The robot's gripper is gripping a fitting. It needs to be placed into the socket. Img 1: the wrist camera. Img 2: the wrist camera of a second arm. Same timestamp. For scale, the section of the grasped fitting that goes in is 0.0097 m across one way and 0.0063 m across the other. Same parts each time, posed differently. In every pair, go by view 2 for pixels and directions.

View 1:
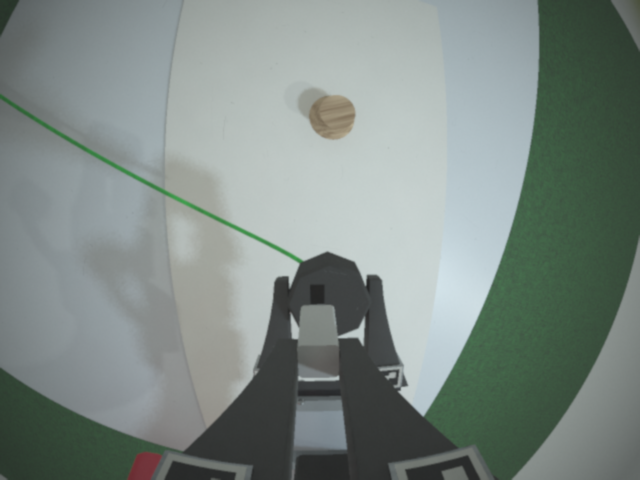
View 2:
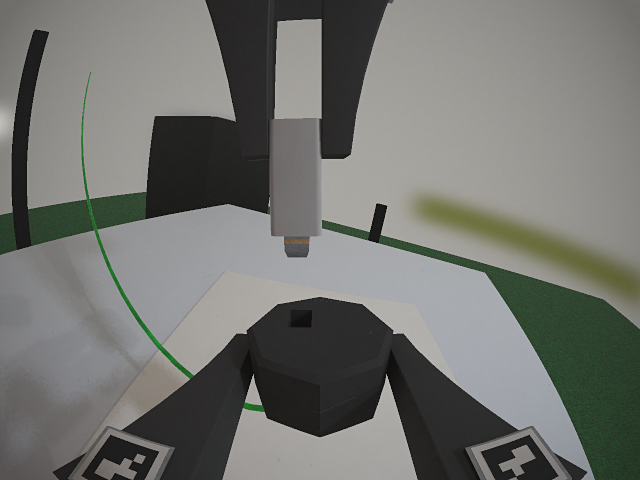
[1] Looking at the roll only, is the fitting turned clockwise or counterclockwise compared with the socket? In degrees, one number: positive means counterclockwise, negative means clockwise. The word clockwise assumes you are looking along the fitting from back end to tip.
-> 0
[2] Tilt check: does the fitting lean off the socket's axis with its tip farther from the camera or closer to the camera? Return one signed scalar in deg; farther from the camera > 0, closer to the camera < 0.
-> 0
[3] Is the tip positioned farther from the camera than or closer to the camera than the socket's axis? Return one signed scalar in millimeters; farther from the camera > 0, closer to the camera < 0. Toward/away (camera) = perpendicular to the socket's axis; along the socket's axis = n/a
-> 0
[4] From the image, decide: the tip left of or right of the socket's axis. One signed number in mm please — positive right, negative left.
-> 0
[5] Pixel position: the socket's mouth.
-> [300, 318]
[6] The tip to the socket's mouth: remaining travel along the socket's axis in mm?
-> 21 mm

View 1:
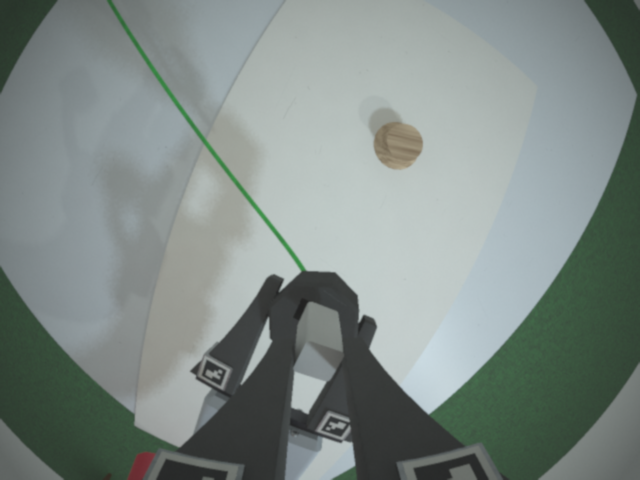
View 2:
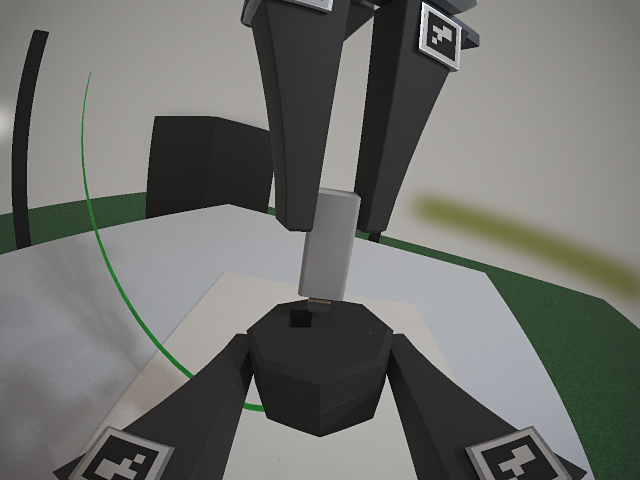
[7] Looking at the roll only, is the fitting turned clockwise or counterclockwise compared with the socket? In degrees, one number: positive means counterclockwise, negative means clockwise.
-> 0
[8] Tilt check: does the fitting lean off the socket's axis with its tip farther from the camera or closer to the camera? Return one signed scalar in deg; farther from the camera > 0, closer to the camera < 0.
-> 2
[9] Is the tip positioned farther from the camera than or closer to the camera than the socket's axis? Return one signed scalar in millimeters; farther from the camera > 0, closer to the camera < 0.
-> 2
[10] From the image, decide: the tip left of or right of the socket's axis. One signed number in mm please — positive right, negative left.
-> 5
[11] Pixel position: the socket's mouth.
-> [300, 318]
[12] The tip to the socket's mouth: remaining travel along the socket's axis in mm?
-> 3 mm

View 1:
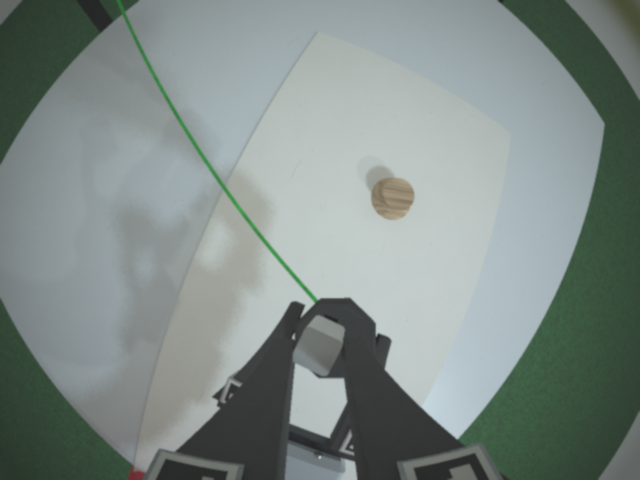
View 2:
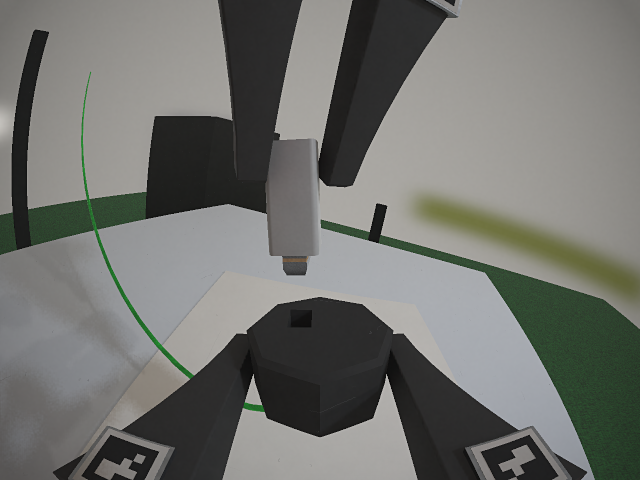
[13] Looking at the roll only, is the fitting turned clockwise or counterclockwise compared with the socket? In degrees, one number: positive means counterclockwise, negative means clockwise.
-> -3
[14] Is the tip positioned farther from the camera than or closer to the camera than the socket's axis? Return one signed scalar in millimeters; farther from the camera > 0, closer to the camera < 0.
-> 0
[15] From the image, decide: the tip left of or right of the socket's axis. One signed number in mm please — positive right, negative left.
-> 0
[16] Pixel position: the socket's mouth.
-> [300, 318]
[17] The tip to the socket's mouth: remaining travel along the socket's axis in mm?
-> 16 mm

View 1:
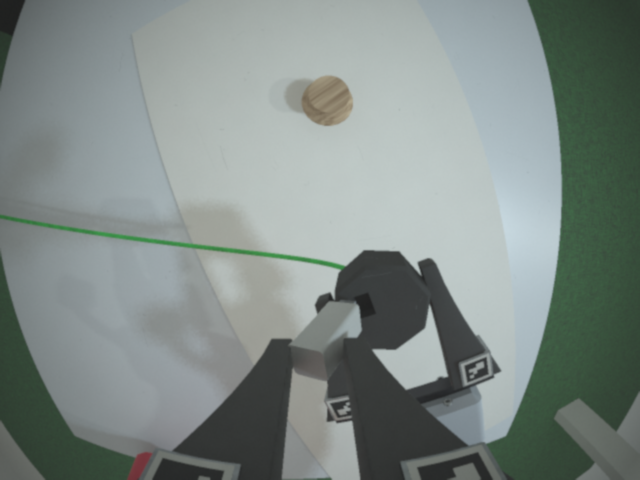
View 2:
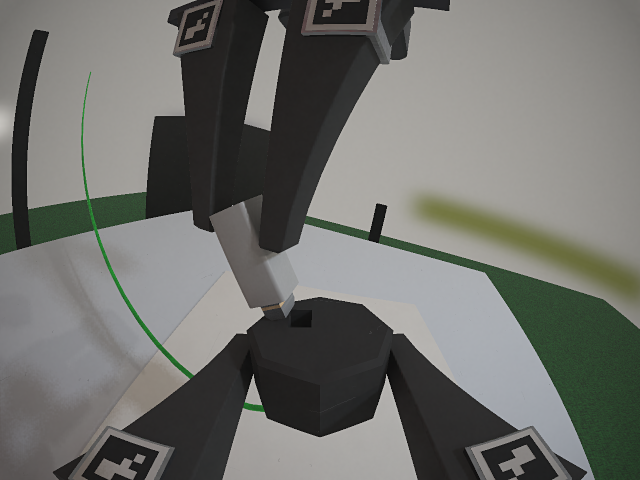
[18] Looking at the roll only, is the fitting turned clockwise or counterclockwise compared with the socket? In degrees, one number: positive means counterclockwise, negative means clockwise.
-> -14
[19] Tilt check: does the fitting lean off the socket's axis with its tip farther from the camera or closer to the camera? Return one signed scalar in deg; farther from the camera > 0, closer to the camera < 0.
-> -5
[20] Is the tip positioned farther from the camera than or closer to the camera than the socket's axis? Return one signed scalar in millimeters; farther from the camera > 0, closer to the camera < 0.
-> 2
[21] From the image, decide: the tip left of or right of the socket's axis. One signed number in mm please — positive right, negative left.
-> -5
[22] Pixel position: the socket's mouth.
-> [300, 318]
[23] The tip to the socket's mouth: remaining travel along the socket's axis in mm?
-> 1 mm
